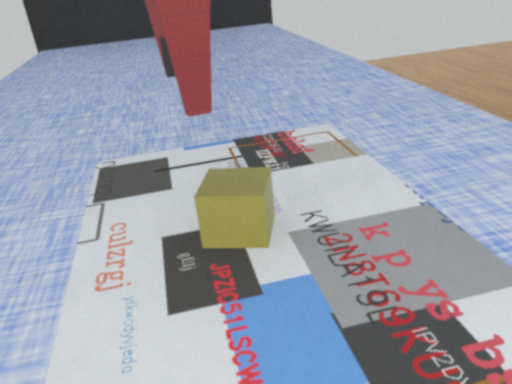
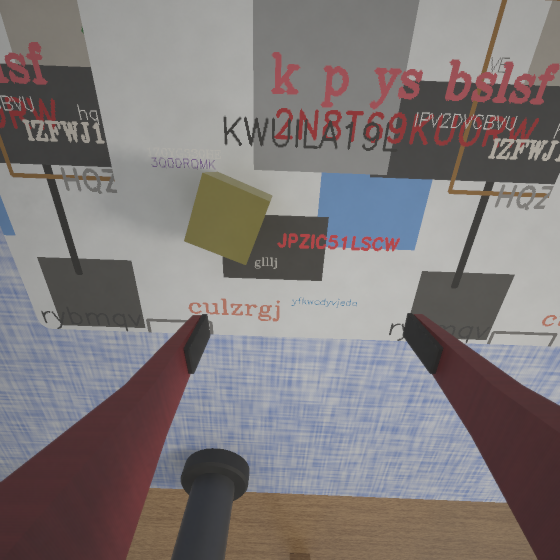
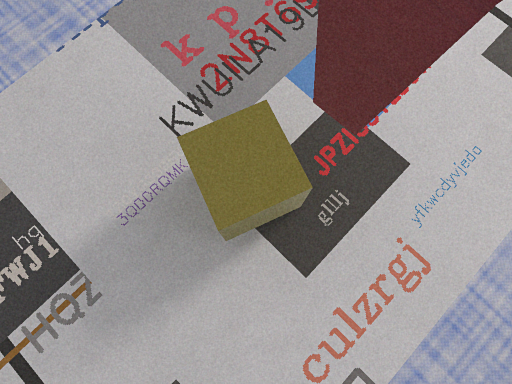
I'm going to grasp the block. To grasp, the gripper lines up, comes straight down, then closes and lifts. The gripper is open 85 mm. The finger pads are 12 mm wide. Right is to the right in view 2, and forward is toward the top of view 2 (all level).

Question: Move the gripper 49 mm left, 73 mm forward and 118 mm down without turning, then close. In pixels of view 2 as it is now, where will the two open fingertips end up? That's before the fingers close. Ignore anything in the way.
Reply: (174, 154) and (287, 152)

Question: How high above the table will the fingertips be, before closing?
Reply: 6 mm

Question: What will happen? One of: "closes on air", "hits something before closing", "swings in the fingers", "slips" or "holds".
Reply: closes on air
